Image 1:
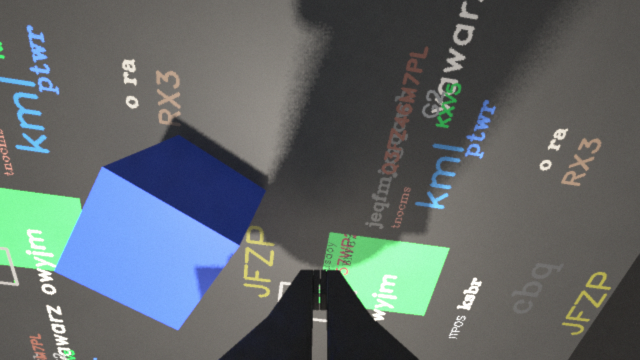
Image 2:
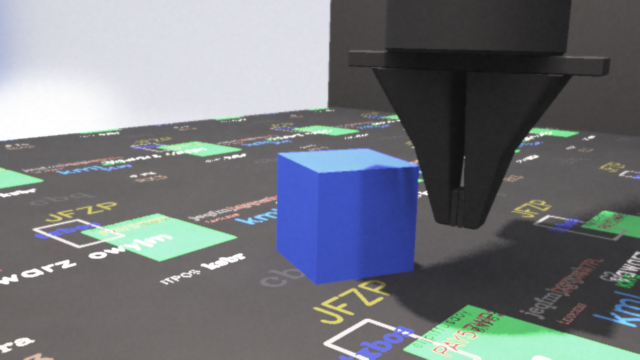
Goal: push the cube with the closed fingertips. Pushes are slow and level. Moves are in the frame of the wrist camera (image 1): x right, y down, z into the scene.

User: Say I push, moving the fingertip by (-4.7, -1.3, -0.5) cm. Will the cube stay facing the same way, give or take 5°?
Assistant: Yes.

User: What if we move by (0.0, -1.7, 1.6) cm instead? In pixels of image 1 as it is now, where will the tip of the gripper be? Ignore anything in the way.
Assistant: (320, 229)

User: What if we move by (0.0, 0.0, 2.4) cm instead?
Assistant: (320, 260)

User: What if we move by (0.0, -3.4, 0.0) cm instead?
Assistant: (320, 196)

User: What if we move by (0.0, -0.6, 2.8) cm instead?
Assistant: (320, 247)

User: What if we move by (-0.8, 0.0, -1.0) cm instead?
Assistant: (299, 285)
